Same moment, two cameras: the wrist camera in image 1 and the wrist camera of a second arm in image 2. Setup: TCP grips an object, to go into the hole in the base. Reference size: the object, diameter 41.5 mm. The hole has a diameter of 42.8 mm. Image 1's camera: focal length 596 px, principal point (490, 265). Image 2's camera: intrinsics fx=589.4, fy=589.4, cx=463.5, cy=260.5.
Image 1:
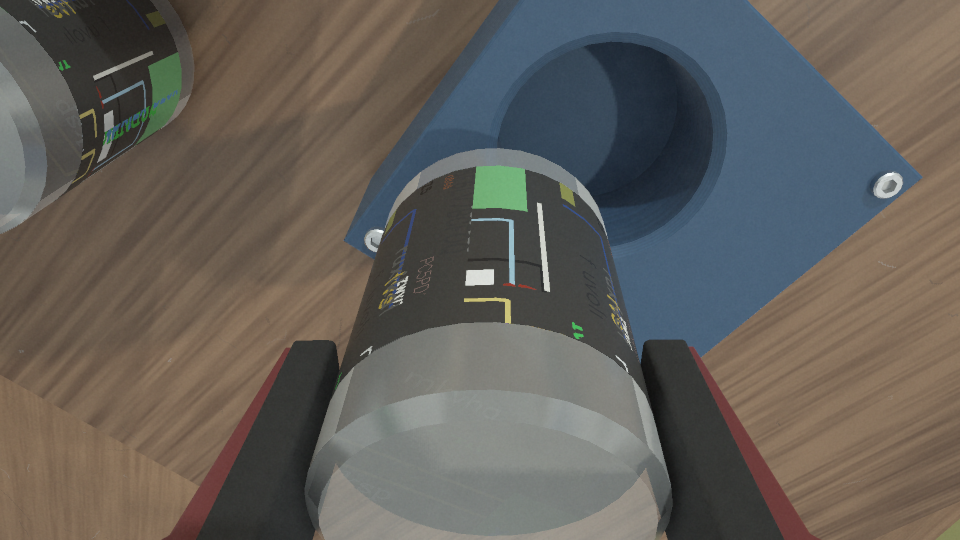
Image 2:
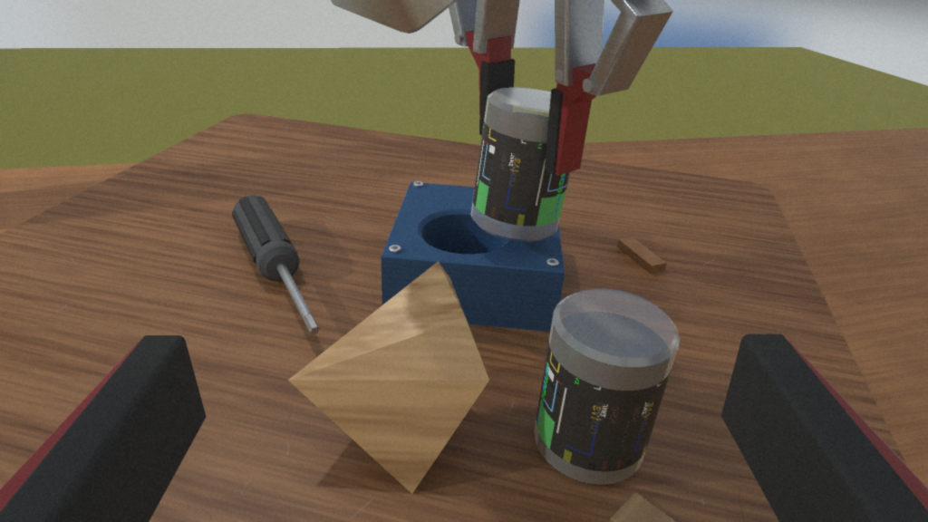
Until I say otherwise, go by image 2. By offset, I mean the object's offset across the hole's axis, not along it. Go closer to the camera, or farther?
Farther.
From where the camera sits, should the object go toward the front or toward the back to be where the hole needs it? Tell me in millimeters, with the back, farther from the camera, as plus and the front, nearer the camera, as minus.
+9 mm
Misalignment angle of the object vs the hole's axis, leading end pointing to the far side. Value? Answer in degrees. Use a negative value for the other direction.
-2
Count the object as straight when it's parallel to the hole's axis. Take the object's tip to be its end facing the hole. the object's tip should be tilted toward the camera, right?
no
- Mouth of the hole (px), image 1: (605, 158)
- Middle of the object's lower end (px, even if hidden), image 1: (495, 244)
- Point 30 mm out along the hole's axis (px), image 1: (636, 229)
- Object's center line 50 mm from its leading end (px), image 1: (488, 467)
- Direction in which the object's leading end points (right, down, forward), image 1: [0.02, -0.58, 0.82]
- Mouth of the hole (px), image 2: (464, 230)
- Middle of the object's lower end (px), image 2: (513, 222)
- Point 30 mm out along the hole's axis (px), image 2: (467, 174)
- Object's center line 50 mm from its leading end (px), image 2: (532, 119)
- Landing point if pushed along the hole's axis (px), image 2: (511, 243)
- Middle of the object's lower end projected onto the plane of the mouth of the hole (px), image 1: (494, 217)
